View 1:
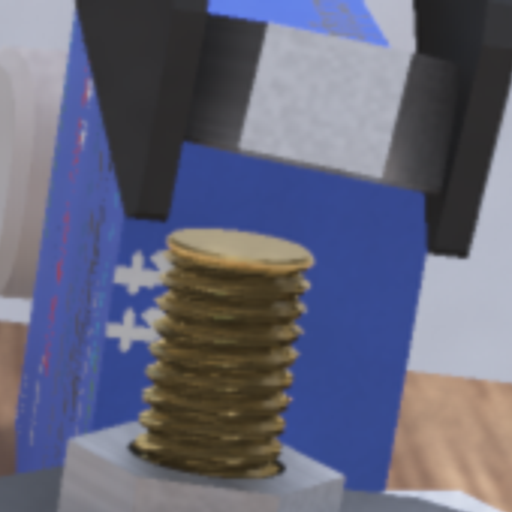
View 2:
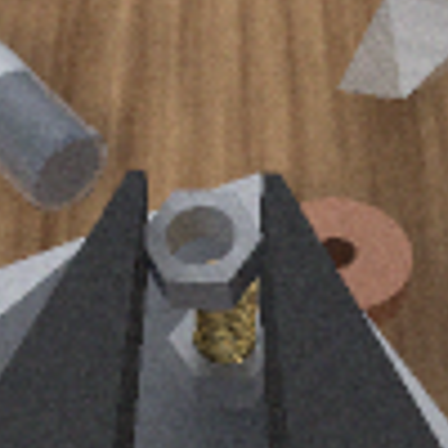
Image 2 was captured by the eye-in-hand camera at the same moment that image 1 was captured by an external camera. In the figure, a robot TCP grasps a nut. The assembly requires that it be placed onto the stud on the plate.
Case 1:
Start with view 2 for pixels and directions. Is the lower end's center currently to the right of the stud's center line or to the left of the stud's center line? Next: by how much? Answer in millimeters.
2.7 mm left

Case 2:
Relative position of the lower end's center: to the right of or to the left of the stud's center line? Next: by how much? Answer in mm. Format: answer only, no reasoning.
2.7 mm left

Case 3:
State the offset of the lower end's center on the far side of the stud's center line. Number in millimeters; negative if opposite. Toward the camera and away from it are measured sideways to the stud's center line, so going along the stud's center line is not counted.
-1.5

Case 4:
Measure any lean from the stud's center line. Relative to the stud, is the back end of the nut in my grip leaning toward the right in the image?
No

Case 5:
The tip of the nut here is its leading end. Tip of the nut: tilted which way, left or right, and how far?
5° to the right

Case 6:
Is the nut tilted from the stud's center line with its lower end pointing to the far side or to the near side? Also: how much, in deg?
9° to the far side
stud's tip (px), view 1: [240, 244]
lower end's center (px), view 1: [303, 167]
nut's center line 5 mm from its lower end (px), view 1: [326, 73]
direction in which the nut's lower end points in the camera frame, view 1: [-0.20, 0.96, 0.17]
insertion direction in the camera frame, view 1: [-0.10, 0.95, 0.31]
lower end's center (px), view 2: [205, 266]
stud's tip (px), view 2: [226, 280]
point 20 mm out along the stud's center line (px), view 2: [230, 166]
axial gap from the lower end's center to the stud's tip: 4.2 mm
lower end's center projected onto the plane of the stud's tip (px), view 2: [204, 288]
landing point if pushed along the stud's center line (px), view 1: [290, 245]
